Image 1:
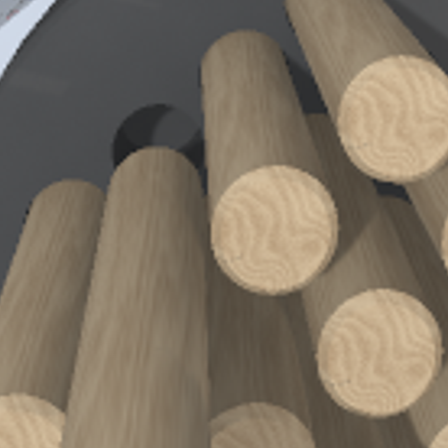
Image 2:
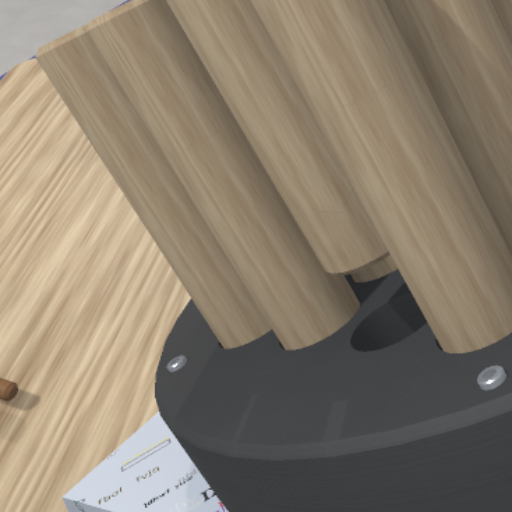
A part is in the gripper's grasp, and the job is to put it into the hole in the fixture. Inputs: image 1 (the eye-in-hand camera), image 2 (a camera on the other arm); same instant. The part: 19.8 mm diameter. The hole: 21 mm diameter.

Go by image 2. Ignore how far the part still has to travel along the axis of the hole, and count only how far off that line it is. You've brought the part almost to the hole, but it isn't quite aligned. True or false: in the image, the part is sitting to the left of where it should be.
False
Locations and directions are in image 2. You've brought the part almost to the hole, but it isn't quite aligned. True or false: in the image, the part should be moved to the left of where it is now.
True
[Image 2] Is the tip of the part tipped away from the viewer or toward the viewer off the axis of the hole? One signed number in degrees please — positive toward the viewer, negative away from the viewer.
0
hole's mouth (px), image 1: [158, 150]
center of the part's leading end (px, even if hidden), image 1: [155, 191]
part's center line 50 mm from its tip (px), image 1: [146, 315]
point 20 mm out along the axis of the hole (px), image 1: [156, 186]
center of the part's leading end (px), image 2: [370, 250]
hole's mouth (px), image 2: [394, 319]
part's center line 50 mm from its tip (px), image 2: [246, 30]
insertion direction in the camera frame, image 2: [0.42, 0.85, 0.32]
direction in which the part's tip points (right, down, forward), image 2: [0.43, 0.84, 0.33]
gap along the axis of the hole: 16.3 mm
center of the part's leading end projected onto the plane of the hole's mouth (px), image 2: [405, 314]
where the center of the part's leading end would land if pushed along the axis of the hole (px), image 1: [157, 161]
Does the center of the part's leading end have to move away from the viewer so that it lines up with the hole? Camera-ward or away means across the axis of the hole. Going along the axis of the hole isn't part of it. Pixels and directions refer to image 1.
no
